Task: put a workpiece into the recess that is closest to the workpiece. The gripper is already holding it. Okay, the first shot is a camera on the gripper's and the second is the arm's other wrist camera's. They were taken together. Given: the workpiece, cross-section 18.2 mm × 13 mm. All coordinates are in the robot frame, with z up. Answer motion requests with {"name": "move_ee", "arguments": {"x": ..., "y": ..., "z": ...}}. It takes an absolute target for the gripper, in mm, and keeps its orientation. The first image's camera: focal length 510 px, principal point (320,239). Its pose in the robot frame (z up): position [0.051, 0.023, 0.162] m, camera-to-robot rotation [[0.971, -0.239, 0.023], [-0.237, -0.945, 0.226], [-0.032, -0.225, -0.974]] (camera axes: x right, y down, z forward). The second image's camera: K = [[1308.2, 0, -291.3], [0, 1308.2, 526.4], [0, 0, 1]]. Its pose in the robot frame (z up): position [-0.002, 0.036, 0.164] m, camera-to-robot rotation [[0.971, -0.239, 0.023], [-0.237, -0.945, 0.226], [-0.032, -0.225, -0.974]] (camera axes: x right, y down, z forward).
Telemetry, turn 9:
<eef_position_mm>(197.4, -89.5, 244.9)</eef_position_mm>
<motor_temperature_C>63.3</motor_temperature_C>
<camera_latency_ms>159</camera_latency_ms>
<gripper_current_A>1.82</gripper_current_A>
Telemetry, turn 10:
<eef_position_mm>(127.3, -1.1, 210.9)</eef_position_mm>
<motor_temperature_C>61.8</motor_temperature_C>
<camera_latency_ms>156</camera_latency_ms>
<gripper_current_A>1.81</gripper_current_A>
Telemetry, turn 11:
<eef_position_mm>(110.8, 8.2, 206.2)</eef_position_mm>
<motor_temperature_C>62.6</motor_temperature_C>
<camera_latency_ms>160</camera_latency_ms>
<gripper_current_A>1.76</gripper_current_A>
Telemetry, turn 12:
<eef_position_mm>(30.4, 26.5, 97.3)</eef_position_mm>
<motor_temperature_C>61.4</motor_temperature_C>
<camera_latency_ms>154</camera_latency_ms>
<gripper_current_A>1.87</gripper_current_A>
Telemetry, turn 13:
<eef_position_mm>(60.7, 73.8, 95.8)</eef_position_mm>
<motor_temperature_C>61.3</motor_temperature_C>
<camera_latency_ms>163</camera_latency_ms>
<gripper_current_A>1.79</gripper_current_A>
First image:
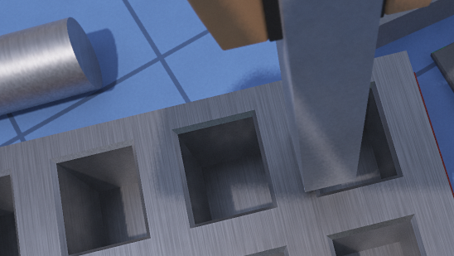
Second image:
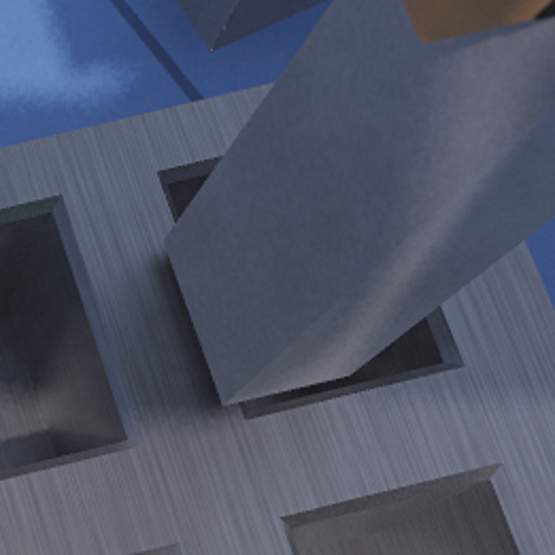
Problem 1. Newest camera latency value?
163 ms
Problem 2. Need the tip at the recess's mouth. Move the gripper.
{"name": "move_ee", "arguments": {"x": 68.1, "y": 77.2, "z": 94.1}}
